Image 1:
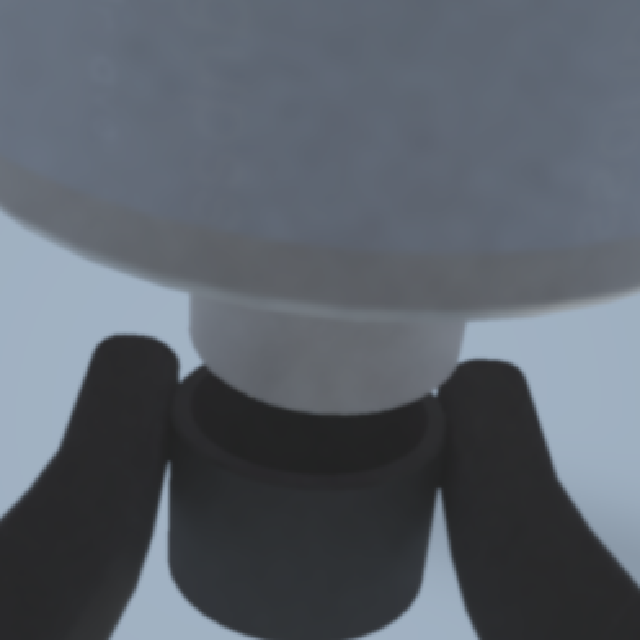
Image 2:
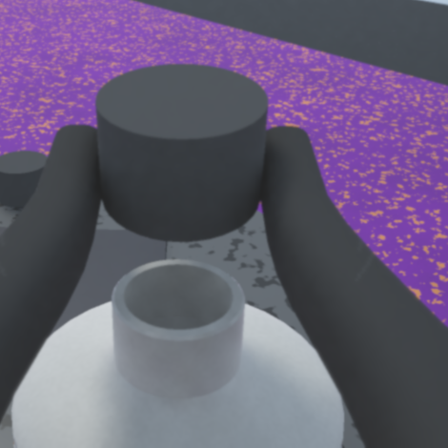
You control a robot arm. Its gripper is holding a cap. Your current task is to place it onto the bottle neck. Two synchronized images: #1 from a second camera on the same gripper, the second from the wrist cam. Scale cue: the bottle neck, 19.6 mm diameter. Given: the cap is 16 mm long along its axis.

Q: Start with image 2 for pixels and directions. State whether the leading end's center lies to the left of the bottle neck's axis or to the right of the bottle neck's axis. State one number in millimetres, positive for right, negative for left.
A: +0.2
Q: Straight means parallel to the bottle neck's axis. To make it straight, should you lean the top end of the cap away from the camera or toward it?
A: away
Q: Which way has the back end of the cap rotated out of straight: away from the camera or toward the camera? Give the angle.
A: Toward the camera, 6.4°
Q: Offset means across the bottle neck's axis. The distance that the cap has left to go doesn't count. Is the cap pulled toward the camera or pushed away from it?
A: pushed
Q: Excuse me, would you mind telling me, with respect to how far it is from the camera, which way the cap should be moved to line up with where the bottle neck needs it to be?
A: Nearer the camera
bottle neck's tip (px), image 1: (324, 334)
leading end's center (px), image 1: (309, 407)
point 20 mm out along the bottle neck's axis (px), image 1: (303, 534)
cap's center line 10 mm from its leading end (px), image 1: (300, 503)
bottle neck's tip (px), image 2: (178, 294)
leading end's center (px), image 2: (180, 194)
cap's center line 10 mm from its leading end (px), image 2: (181, 136)
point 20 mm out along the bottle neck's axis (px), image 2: (179, 171)
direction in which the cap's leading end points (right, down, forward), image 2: [0.01, 0.85, 0.52]
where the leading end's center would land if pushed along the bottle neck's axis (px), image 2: (179, 265)
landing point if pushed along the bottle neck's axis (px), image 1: (322, 279)
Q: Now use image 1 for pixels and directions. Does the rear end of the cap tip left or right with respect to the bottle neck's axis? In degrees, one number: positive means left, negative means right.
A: -0.5
